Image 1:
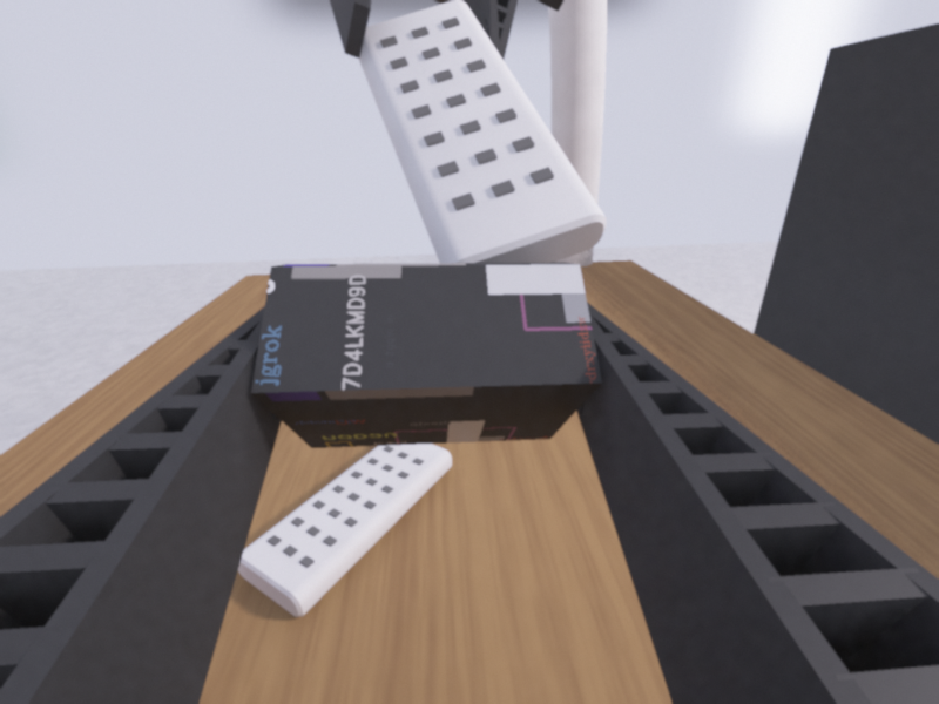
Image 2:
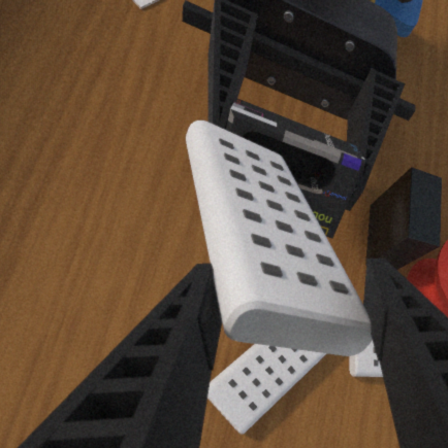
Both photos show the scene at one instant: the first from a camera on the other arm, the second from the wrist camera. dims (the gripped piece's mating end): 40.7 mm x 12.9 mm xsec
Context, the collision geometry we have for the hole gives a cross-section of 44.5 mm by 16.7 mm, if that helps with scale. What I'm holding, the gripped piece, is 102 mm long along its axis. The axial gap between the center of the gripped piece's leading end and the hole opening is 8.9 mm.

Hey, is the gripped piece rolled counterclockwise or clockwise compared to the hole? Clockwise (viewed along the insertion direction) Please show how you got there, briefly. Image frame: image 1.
Across its tip, its midline runs from (453, 283) to (603, 232)
Matched to the hole, that would run from (453, 276) to (600, 240)
So it's rolled about 9° clockwise
Final answer: Clockwise

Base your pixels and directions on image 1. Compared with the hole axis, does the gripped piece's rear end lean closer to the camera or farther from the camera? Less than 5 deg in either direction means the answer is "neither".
neither

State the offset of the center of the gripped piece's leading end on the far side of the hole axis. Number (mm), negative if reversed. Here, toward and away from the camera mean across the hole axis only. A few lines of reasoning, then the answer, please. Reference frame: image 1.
Image 1: tip at (529, 257), hole at (440, 291)
Image 2: tip at (237, 152), hole at (287, 164)
Let g be the gap along the axis, d the offset away from image 1's camera, and s the offset to the right in image 1
s ≈ 21.2 mm
In image 1 it looks 7.4 mm out along the axis: 0.84 g - 0.54 d + 0.07 s = 7.4
In image 2 it looks -4.6 mm out along the axis: 0.29 g + 0.84 d - 0.45 s = -4.6
Solving: g = 8.9 mm, d = 2.8 mm
Final answer: 2.8

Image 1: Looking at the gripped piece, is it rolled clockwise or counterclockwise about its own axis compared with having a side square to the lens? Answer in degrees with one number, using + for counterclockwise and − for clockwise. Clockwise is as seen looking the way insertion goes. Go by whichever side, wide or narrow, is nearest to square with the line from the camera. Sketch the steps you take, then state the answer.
Across its tip, its midline runs from (453, 283) to (603, 232)
Square to the camera, that would run from (460, 296) to (603, 216)
So it's rolled about 18° counterclockwise
Final answer: 18

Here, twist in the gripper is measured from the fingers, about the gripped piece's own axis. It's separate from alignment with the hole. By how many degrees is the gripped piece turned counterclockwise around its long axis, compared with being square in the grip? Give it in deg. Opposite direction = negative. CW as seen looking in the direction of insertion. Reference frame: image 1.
-30

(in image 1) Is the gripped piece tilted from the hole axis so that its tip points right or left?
Right
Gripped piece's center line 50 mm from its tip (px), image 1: (462, 128)
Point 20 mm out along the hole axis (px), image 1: (438, 222)
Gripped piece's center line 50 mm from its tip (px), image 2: (263, 218)
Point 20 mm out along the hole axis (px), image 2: (288, 179)
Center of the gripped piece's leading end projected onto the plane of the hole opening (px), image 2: (239, 146)
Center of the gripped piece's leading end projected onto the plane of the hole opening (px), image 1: (533, 289)
